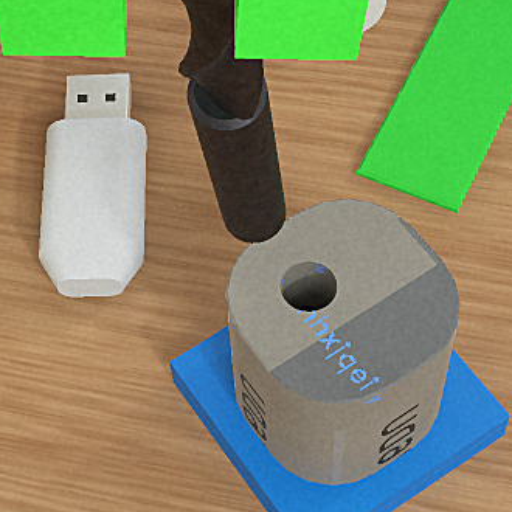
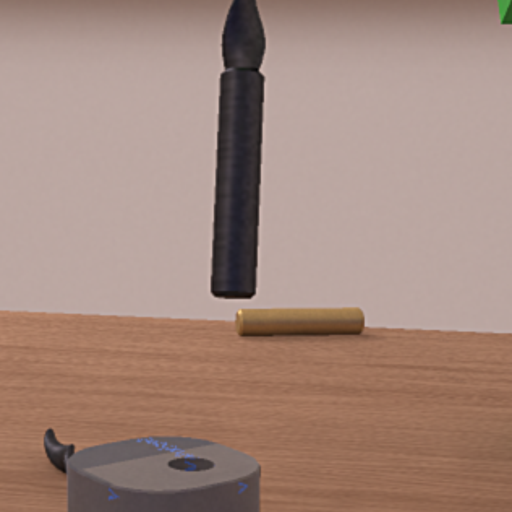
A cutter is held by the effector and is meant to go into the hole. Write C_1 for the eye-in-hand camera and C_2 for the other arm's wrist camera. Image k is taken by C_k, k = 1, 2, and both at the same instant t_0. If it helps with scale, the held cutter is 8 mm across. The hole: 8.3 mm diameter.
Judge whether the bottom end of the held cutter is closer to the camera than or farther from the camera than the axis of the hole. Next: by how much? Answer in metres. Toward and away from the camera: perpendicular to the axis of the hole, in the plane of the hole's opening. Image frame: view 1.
0.0049 m closer
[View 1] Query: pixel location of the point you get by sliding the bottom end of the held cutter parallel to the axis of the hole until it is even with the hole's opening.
x=259, y=316
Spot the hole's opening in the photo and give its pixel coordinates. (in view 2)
x=191, y=464
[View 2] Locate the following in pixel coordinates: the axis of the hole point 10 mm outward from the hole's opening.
x=192, y=407
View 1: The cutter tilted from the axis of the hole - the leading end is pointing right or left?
right
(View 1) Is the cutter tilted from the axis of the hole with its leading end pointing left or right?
right
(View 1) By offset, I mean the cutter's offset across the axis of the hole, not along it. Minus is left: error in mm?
-7.1 mm
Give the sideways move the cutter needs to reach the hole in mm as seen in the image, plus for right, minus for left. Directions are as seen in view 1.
+7.1 mm
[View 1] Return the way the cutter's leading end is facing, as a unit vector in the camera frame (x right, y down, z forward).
[0.12, 0.28, 0.95]
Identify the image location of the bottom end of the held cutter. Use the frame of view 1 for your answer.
x=254, y=214
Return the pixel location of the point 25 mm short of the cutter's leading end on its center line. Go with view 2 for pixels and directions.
x=238, y=157
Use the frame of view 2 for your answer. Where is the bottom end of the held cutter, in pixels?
x=232, y=297
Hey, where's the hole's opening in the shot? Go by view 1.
x=308, y=286
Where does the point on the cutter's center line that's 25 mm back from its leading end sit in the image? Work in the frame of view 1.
x=238, y=145
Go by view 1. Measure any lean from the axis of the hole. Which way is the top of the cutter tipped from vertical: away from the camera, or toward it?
toward
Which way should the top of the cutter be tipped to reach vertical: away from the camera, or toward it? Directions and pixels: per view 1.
away
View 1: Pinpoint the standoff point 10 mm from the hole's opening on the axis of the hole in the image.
x=309, y=252
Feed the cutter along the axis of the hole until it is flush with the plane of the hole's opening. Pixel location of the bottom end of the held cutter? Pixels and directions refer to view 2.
x=230, y=456
